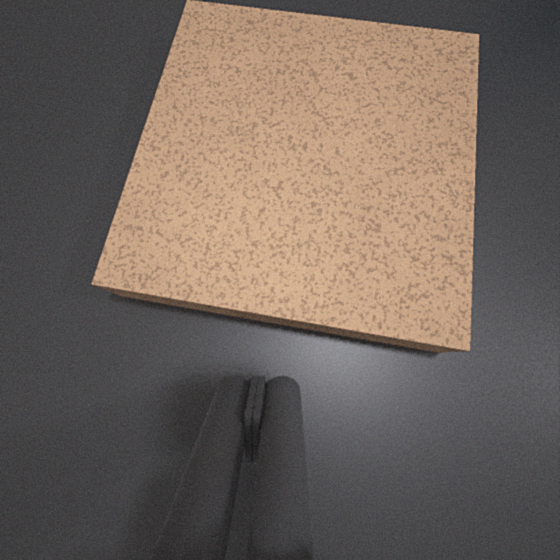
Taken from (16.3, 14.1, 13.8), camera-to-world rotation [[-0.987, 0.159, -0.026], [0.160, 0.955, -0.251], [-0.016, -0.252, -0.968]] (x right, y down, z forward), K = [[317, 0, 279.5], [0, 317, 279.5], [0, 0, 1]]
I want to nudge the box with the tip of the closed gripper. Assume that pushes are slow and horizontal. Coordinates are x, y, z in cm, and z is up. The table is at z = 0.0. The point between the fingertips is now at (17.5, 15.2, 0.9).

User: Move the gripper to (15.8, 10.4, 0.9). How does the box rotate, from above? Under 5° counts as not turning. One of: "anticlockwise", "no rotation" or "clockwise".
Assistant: no rotation
